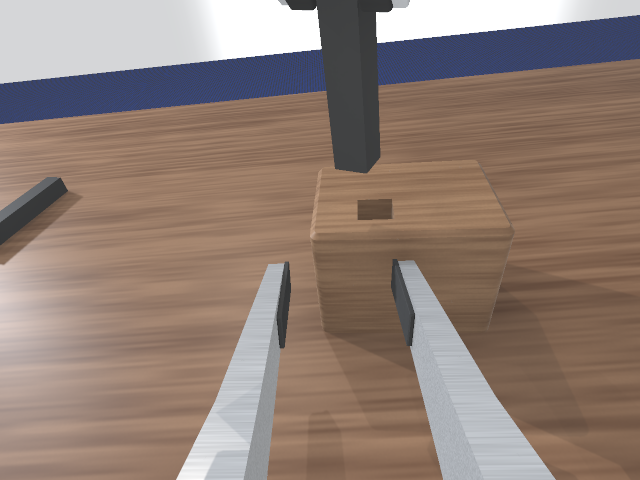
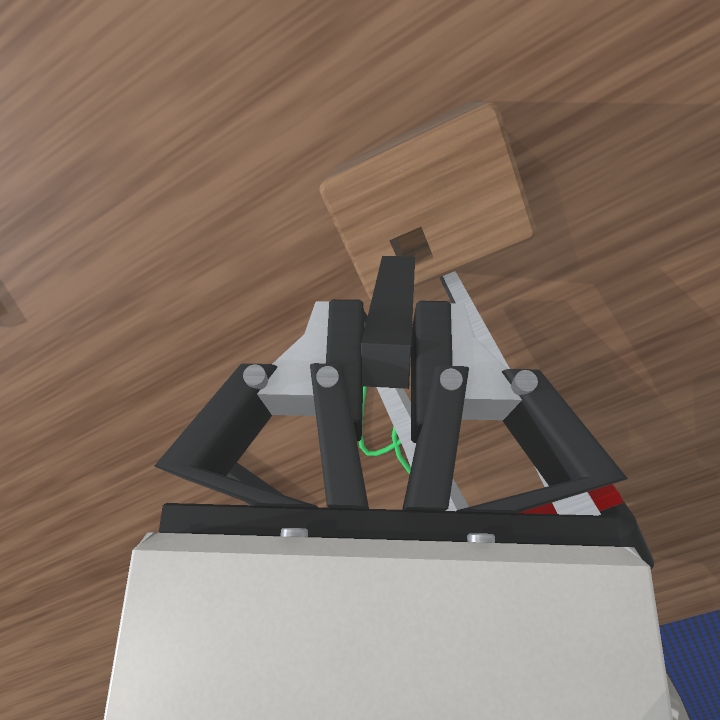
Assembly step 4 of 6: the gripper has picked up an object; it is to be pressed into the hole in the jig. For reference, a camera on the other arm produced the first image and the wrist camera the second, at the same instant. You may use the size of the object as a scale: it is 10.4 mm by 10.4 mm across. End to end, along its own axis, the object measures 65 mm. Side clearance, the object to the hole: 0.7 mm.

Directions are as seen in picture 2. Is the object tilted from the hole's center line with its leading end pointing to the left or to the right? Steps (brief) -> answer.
Leading end at [398, 272]
50 mm back along its center line: [389, 337]
If it were straight, that would be at [396, 335]
The difference has a component of 7.2 px to the left
At about 4.25 px/mm, that's 7.2 / 4.25 = 1.7 mm
Its tail end leans asin(1.7 / 50) = 2° that way, so its leading end points to the right
Answer: right
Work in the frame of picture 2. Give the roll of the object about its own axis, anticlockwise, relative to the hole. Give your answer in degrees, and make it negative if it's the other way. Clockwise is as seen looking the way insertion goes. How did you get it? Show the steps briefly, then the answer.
Across its leading end, its midline runs from [381, 271] to [414, 272]
Matched to the hole, that would run from [383, 278] to [413, 265]
So it's rolled about 25° clockwise
Answer: -25
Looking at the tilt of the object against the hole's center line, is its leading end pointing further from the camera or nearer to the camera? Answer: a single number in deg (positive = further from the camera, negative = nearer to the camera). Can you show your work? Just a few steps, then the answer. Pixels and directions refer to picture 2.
If it were straight, the object would be seen about 17° from end-on
It's seen about 18° from end-on
Its tail end leans 18 - 17 = 1° further from the camera, so its leading end points nearer to the camera
Answer: -1
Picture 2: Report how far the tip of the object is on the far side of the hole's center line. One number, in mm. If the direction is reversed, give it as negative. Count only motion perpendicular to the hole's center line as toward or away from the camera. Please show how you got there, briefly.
Picture 2: leading end at [398, 272], hole at [411, 249]
Picture 1: leading end at [357, 163], hole at [375, 209]
Let g be the gap along the axis, d the offset away from picture 2's camera, and s the offset to the right in picture 2
s ≈ -4.6 mm
In picture 2 it looks 6.8 mm out along the axis: 0.25 g + 0.97 d + 0.05 s = 6.8
In picture 1 it looks 13.9 mm out along the axis: 0.82 g - 0.54 d - 0.19 s = 13.9
Solving: g = 17.7 mm, d = 2.7 mm
Answer: 2.7
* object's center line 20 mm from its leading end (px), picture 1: [353, 98]
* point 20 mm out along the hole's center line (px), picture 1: [375, 154]
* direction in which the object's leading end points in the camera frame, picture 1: [0.13, 0.78, 0.61]
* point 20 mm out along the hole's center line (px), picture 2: [412, 265]
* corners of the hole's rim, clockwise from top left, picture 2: [389, 240], [421, 226], [433, 257], [402, 270]
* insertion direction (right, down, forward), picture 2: [0.07, -0.45, 0.89]
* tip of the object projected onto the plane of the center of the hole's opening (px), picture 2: [398, 257]
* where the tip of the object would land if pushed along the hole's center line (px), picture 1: [359, 211]
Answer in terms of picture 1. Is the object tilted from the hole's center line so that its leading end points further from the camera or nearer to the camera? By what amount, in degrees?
0°
